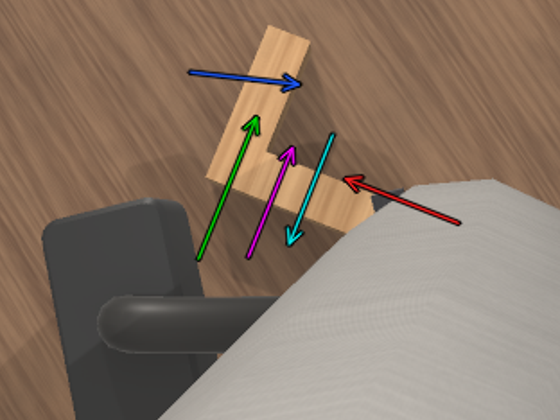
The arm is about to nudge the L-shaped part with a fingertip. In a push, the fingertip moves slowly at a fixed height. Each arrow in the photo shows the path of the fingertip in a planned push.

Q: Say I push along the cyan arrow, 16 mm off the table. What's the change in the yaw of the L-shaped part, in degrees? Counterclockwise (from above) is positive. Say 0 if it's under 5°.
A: -35
